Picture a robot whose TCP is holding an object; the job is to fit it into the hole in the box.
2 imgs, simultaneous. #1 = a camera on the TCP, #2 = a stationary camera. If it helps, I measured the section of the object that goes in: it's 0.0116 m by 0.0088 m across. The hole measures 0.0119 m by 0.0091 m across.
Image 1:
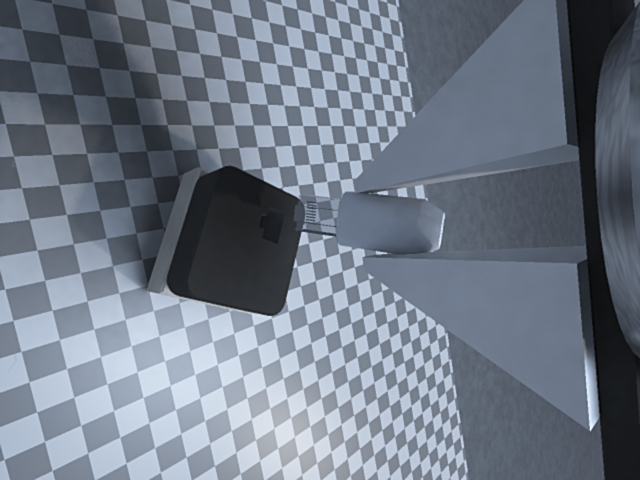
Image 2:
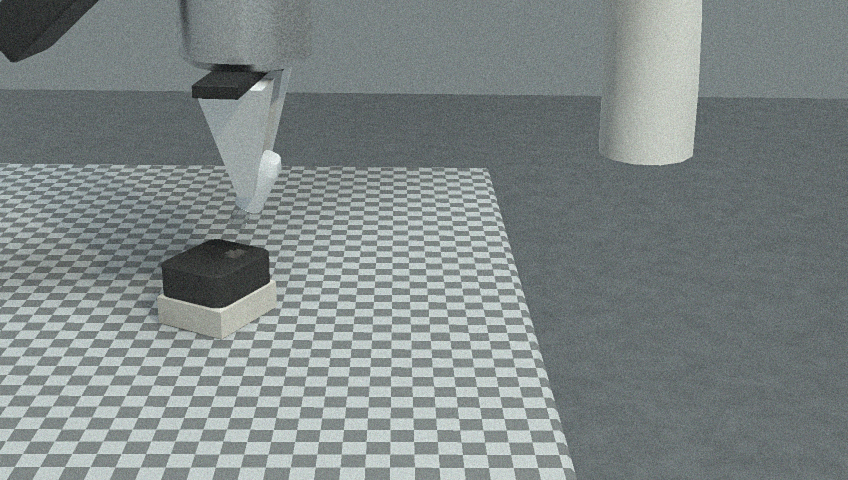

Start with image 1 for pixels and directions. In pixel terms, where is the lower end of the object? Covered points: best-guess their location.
(300, 212)
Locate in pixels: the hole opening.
(273, 225)
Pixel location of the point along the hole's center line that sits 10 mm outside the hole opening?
(290, 223)
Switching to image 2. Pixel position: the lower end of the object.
(238, 224)
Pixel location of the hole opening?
(236, 253)
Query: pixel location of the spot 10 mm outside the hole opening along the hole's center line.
(235, 235)
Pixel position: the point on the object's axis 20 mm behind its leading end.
(252, 195)
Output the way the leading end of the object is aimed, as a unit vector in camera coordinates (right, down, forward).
[-0.44, 0.72, 0.53]
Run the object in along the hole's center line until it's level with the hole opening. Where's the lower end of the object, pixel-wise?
(240, 251)
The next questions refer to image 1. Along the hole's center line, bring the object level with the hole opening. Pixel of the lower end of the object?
(275, 216)
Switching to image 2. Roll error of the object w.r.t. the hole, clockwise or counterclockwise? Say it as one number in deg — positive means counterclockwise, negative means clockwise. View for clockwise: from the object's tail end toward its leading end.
23
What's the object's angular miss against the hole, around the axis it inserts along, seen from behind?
23 degrees counterclockwise
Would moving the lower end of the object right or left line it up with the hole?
left
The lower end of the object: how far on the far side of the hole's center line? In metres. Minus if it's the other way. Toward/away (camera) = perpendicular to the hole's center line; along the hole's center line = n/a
0.0027
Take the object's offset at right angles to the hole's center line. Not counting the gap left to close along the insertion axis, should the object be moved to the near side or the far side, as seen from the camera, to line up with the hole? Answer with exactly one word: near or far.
near
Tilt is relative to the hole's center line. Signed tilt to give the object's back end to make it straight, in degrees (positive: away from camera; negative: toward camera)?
+21°
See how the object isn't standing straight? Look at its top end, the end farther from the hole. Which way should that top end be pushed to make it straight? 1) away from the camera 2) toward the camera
1
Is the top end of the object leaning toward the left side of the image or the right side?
Right side
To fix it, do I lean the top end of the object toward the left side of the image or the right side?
Left side
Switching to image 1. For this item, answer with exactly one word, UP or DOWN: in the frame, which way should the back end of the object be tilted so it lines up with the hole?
UP
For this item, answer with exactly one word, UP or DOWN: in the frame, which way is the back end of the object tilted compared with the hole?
DOWN
